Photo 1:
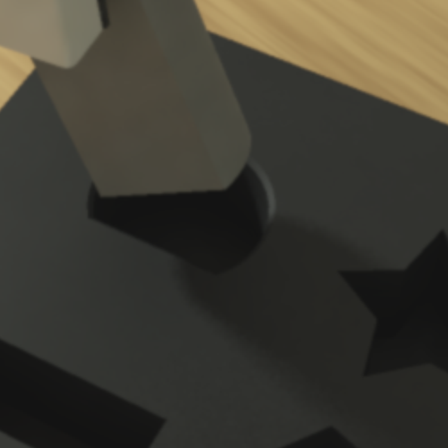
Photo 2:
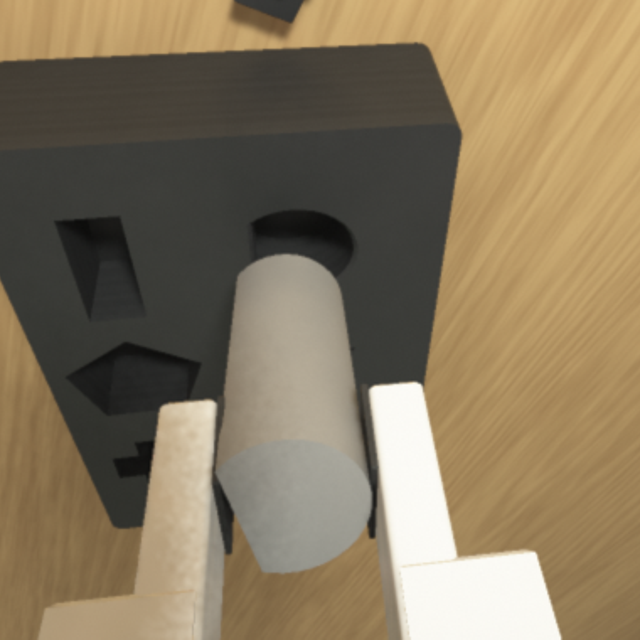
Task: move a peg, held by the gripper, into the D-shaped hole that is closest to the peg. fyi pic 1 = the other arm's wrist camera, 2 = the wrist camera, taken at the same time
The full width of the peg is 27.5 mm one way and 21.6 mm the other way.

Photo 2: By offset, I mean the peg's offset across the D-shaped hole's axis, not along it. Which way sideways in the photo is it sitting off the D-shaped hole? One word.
left

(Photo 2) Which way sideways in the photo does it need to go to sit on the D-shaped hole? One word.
right

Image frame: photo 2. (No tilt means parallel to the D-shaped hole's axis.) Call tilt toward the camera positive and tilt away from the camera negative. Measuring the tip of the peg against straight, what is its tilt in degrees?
-21°

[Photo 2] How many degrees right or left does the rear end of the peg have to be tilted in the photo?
2° right.

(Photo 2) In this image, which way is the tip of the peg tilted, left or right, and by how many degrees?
Right, 2 degrees

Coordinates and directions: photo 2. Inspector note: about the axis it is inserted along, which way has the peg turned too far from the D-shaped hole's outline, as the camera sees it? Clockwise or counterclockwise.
counterclockwise

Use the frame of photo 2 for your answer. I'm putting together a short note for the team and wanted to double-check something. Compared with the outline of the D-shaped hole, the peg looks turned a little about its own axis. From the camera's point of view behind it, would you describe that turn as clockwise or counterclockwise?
Counterclockwise

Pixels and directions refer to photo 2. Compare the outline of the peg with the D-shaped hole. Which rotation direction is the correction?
Clockwise
